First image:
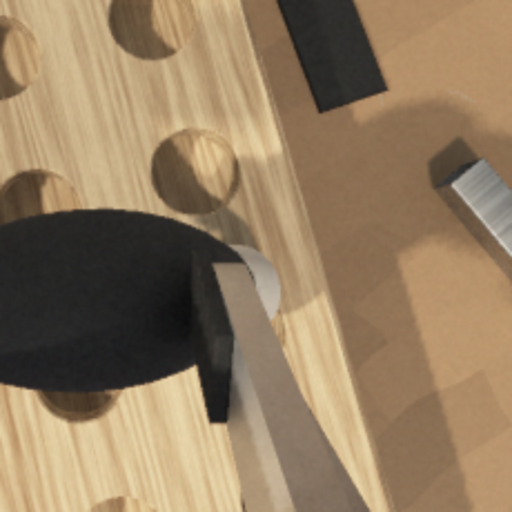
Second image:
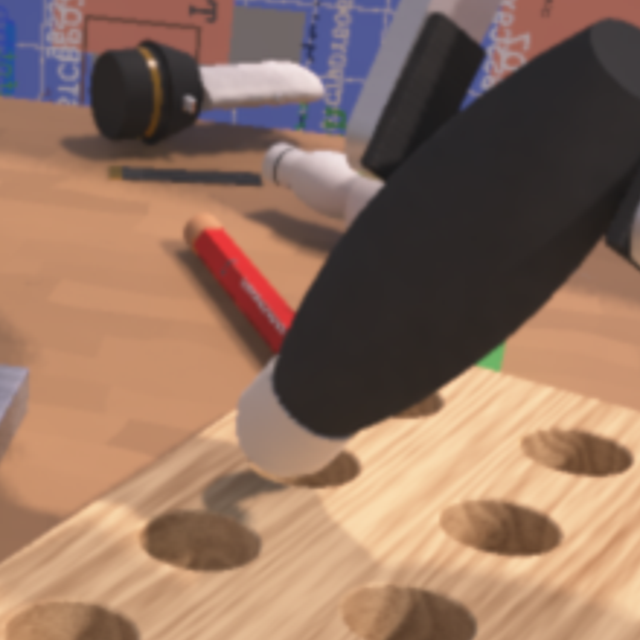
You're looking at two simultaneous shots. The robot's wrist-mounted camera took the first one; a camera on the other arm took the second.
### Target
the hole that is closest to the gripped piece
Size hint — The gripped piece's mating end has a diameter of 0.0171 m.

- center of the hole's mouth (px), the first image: [241, 331]
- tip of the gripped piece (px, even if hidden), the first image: [246, 289]
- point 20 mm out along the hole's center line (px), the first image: [262, 339]
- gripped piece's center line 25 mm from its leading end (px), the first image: [185, 293]
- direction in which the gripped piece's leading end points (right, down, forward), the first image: [0.57, 0.09, 0.82]
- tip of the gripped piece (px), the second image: [272, 440]
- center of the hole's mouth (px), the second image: [303, 461]
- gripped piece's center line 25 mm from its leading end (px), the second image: [360, 350]
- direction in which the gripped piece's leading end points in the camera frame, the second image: [-0.38, 0.50, 0.78]
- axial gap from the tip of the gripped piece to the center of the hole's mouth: 6 mm
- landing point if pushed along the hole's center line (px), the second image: [268, 475]
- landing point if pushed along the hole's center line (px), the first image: [240, 289]
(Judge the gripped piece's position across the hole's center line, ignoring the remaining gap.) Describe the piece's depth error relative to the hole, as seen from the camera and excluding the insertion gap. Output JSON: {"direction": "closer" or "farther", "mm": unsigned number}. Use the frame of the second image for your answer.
{"direction": "closer", "mm": 6}
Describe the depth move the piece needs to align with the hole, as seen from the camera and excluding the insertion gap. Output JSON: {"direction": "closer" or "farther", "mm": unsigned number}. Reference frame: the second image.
{"direction": "farther", "mm": 6}
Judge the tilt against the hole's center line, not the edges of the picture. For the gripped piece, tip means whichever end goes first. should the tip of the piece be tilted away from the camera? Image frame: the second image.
no
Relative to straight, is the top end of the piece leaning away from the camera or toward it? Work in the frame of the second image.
It leans 24 degrees toward the camera.
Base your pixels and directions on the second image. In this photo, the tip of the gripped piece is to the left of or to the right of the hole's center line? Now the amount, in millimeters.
left, 5 mm
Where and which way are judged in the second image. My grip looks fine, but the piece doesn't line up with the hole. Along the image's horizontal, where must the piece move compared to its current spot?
To the right of it.
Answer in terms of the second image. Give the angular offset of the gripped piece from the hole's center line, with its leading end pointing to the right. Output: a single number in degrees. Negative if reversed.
-26
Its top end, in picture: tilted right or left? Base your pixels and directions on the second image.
right
